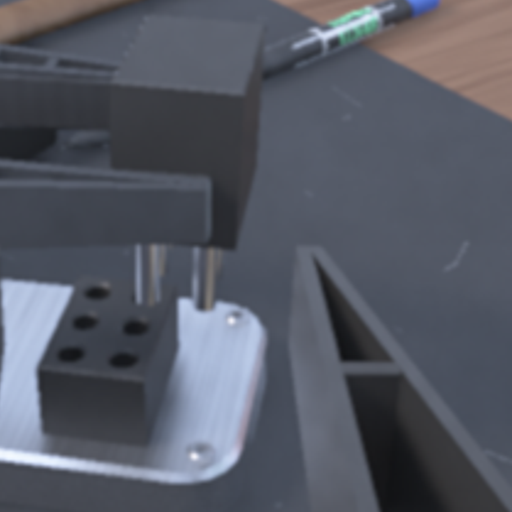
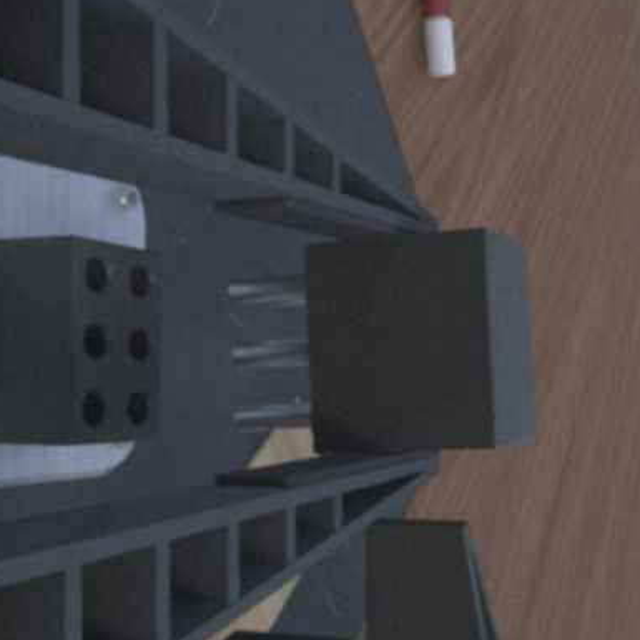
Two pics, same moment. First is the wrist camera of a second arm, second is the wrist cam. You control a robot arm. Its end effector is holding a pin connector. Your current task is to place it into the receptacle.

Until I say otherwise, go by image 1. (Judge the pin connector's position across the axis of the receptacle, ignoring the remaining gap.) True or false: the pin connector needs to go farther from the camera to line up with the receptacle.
True
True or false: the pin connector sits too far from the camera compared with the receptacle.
False
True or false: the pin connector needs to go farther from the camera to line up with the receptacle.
True
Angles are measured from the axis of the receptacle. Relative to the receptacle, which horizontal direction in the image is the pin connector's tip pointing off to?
Left
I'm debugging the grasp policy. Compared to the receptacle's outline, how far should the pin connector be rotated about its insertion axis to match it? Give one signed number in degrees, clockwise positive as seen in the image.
2°
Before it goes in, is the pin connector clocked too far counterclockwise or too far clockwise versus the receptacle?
counterclockwise
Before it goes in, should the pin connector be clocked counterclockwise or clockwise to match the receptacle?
clockwise
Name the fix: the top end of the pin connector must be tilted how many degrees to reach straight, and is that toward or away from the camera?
2 degrees toward the camera
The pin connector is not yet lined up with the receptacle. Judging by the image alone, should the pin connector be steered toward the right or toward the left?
Toward the left
